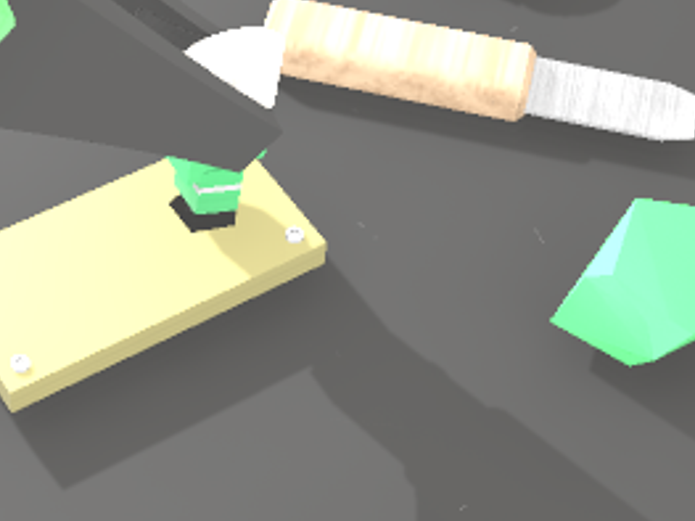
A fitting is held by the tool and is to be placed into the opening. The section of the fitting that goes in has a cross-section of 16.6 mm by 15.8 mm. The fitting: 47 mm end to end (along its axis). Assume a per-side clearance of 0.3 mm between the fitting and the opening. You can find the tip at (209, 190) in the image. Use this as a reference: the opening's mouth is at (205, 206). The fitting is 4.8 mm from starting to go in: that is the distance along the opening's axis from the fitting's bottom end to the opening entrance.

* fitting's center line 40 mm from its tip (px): (226, 76)
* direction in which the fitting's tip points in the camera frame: [-0.11, 0.64, 0.76]
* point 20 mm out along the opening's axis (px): (207, 150)
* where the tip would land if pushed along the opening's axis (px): (209, 203)

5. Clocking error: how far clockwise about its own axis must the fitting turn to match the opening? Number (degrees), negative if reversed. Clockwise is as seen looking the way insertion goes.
-1

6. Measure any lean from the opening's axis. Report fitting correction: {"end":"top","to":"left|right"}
{"end":"top","to":"left"}
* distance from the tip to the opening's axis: 1 mm
